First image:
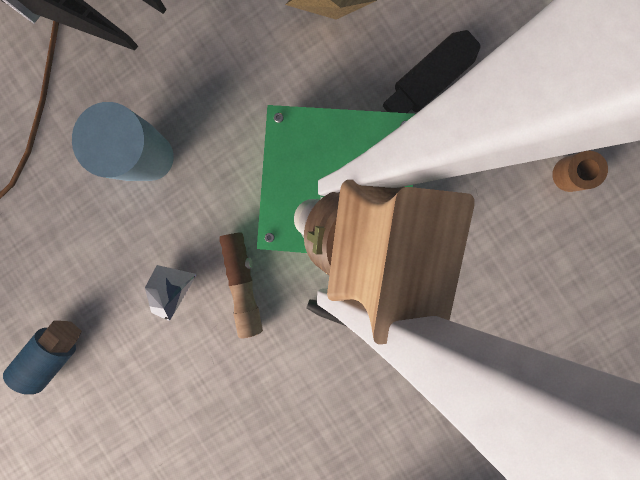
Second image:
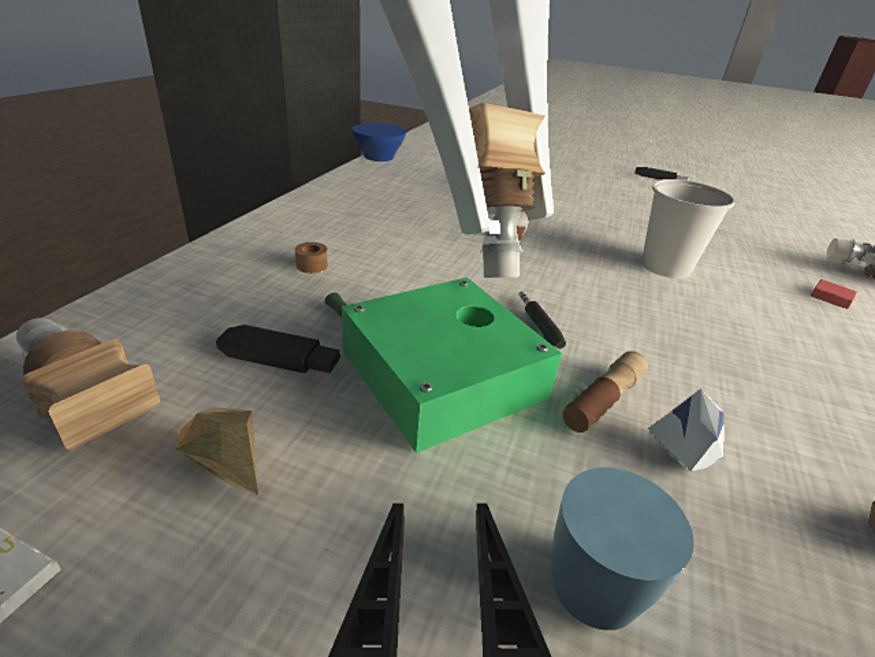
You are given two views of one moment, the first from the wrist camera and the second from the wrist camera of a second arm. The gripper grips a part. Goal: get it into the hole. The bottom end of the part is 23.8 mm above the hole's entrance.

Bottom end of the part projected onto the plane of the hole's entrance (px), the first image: x=315, y=219
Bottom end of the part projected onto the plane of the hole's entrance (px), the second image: x=492, y=328
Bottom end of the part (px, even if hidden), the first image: x=311, y=217
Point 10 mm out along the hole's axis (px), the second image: x=478, y=295
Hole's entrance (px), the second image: x=475, y=316
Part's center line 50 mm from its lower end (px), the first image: x=397, y=256
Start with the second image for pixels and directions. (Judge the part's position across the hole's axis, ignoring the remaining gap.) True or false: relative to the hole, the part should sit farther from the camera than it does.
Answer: True
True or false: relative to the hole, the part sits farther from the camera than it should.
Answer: False
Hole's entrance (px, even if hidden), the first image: x=340, y=219
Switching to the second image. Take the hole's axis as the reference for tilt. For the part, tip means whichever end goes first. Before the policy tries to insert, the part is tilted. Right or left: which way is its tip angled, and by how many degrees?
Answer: Right, 10 degrees
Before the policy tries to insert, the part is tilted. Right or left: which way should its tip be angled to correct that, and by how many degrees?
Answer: Left, 10 degrees
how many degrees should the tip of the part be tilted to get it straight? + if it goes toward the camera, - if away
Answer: -28°
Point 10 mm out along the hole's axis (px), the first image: x=341, y=218
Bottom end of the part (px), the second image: x=501, y=277
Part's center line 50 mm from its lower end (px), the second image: x=499, y=141
